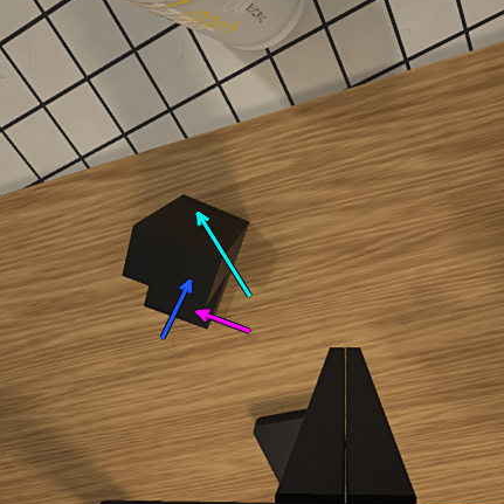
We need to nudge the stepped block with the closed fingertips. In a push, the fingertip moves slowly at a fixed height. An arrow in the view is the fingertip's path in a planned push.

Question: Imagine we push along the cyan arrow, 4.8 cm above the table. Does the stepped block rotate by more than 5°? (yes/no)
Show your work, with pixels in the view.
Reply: The push goes from [249, 295] to [198, 213].
In the view, it goes mostly up.
The center of mass is at [192, 259]. Projected to the push's height, it's at [173, 279].
The push's line passes right of the center of mass.
Pushing up, right of the center of mass, turns it counterclockwise.
Answer: yes
